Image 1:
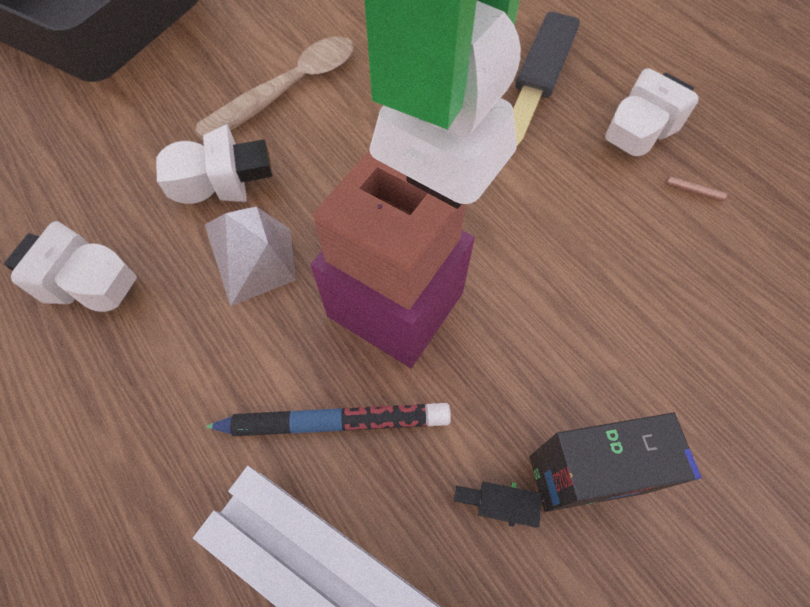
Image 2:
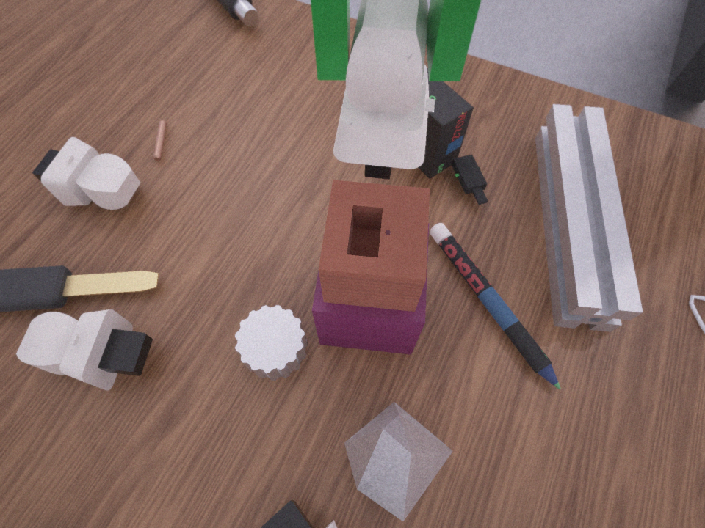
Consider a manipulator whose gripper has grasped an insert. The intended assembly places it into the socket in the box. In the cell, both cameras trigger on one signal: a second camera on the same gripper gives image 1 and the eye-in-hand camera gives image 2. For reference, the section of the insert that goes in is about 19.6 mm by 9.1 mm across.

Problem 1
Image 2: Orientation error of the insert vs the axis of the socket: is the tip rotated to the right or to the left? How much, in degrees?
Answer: 0.0°

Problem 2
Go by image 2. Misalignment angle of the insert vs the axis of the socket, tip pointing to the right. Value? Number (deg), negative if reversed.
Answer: 0.0

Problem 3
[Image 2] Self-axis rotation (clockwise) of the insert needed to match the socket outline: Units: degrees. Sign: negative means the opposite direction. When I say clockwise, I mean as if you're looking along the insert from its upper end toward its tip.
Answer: -1.4

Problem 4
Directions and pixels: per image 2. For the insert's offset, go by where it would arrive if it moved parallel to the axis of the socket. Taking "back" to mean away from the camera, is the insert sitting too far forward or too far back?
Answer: too far back

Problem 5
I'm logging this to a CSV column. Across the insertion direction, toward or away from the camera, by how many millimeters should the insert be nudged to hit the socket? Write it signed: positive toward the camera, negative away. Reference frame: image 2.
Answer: 20.2

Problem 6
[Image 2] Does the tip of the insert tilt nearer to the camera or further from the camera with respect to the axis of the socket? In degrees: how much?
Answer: 0.0°

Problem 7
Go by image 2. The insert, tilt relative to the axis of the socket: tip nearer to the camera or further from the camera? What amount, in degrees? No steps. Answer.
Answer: 0.0°

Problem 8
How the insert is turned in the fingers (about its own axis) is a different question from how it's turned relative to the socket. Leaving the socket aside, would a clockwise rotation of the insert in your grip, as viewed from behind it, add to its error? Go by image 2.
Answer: Yes
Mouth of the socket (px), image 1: [393, 190]
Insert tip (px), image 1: [439, 186]
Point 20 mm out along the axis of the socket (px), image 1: [391, 151]
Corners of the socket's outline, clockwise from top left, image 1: [377, 167], [428, 193], [410, 215], [358, 188]
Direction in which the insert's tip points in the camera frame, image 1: [0.01, 0.45, 0.89]
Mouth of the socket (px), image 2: [365, 230]
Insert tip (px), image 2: [380, 158]
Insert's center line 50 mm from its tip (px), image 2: [389, 36]
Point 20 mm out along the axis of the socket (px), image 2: [366, 201]
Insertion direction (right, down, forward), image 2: [0.01, 0.45, 0.89]
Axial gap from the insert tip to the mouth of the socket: 18.9 mm
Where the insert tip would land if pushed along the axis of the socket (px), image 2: [377, 188]
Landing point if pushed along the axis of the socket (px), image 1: [436, 221]

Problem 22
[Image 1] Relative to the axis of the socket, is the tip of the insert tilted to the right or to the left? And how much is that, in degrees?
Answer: 0.0°
